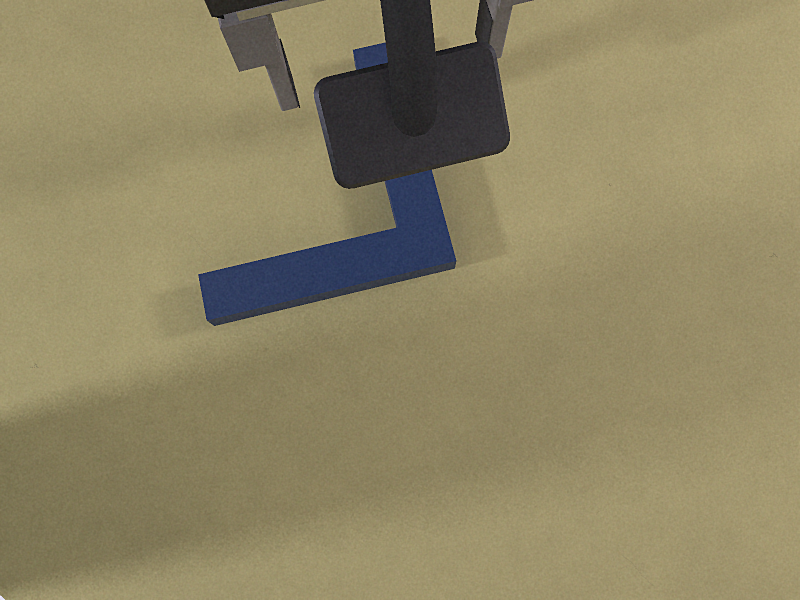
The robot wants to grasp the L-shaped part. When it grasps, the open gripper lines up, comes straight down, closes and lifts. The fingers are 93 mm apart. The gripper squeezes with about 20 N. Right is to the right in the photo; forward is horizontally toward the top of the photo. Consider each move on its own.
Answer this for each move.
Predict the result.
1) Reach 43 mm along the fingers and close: It's held firmly, and lifts cleanly.
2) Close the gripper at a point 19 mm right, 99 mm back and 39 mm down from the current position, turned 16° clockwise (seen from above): A finger hits the L-shaped part on the way in.
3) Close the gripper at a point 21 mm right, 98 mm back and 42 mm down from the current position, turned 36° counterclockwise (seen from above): A finger catches its edge, and pushes it aside.
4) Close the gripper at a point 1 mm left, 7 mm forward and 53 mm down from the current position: A finger hits the table on the way in.
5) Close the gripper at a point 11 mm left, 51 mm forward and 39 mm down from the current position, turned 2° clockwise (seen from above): The fingers miss it, and close on air.
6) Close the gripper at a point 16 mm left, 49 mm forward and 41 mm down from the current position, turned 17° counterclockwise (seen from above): The fingers miss it, and close on air.
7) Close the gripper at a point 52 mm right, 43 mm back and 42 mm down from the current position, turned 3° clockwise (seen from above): A finger hits the L-shaped part on the way in.
